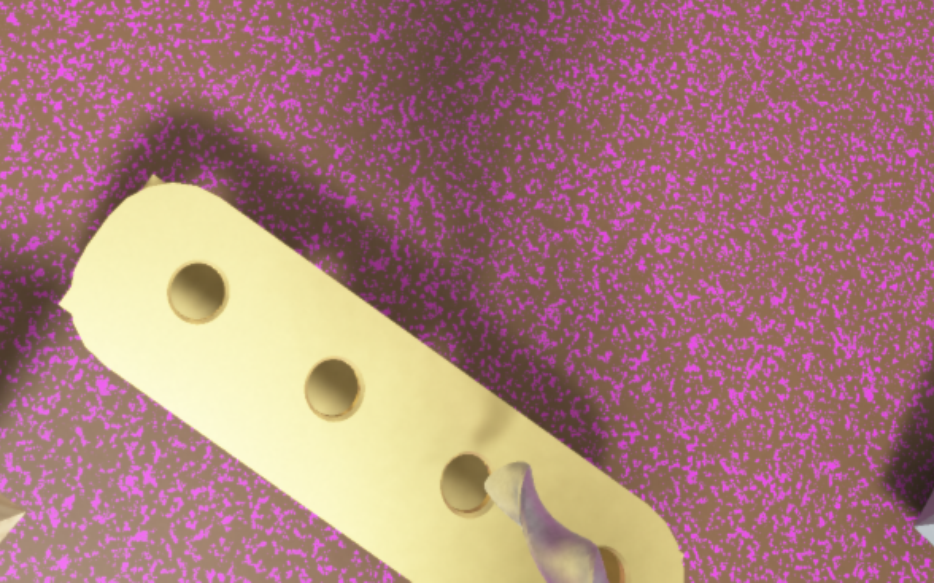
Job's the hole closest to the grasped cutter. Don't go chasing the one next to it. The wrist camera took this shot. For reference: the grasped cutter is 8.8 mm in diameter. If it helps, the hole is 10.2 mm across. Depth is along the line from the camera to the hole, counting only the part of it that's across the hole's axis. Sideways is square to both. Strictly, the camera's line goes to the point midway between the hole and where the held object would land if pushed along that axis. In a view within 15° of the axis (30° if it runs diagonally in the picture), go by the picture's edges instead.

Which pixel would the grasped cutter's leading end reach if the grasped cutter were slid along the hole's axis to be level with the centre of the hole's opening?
(482, 460)

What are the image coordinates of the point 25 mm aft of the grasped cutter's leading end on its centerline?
(577, 572)

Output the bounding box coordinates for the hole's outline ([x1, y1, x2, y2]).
[443, 455, 495, 514]

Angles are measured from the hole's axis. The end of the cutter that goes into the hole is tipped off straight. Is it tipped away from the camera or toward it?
away

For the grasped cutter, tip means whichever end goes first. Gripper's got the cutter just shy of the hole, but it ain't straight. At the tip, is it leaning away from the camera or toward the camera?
Away

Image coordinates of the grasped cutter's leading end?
(507, 476)

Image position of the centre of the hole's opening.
(469, 484)

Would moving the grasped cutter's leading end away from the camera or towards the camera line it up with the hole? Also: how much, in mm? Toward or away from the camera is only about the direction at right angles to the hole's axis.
Towards, 0.1 mm

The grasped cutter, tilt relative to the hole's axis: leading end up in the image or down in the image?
Up

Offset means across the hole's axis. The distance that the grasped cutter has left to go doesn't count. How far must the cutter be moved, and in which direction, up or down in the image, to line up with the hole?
4.8 mm down

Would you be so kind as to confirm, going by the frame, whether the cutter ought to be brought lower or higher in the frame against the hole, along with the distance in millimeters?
Lower, 4.8 mm

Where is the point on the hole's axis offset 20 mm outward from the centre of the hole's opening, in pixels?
(530, 530)

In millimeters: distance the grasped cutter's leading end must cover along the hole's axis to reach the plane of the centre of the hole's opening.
8.6 mm
